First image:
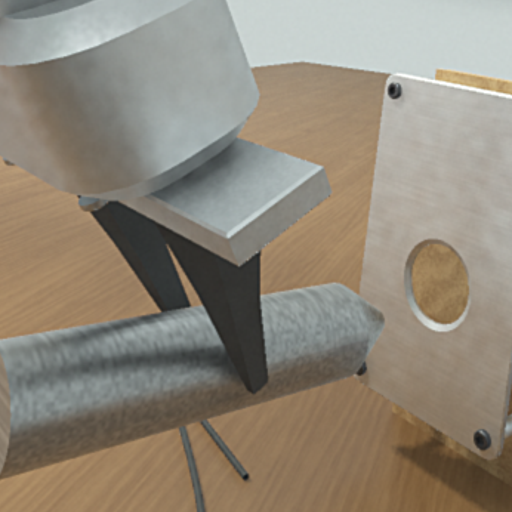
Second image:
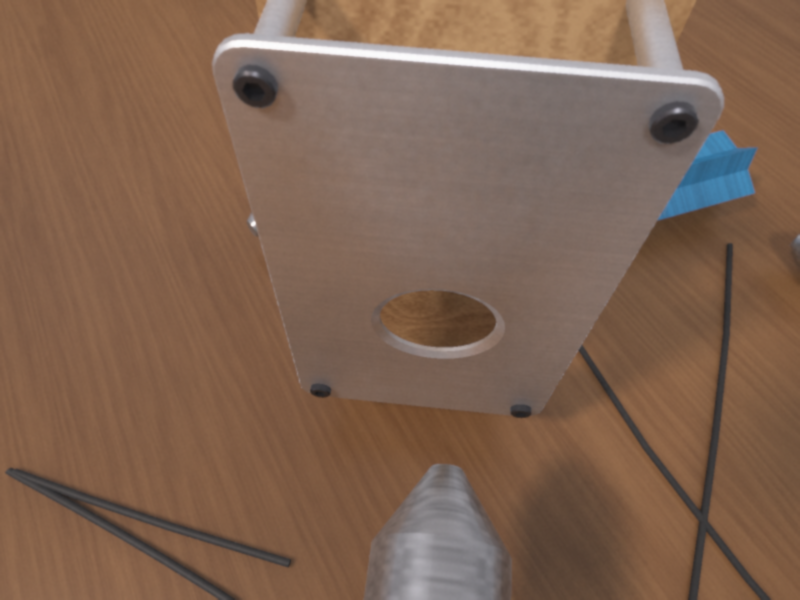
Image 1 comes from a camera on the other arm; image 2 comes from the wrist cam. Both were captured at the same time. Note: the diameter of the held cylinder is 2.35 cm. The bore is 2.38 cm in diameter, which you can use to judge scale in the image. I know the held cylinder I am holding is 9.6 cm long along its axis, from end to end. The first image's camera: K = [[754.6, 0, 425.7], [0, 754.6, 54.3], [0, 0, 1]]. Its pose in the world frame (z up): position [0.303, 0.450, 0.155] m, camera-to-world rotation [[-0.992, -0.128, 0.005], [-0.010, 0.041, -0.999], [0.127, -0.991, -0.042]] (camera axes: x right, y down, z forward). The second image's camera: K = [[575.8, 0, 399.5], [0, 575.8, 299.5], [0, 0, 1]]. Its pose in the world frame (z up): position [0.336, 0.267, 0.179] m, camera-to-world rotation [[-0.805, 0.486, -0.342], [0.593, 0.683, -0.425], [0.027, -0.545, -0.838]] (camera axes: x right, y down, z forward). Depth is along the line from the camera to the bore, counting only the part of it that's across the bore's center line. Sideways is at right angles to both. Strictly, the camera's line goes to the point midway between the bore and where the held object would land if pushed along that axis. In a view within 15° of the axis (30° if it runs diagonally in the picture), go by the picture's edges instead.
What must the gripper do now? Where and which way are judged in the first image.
Swing the held cylinder's rear end 2 degrees toward the bottom of the picture, pivoting on its tip. Shift the held cylinder 5 mm toward the top of the picture and 1 mm away from the viewer. Then guide it straight in.
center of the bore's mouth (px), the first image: [436, 284]
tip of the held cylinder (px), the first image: [377, 320]
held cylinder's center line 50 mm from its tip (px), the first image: [213, 358]
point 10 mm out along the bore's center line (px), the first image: [413, 290]
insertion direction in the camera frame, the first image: [0.67, 0.06, 0.74]
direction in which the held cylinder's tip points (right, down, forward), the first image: [0.68, 0.09, 0.73]
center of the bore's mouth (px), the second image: [437, 327]
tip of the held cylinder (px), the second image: [446, 469]
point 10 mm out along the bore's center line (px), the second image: [433, 371]
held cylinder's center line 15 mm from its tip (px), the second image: [440, 557]
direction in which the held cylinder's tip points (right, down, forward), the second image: [0.12, -0.81, 0.57]
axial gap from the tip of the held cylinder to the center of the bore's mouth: 28 mm
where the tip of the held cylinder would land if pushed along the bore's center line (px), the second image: [453, 338]
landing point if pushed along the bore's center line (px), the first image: [443, 301]
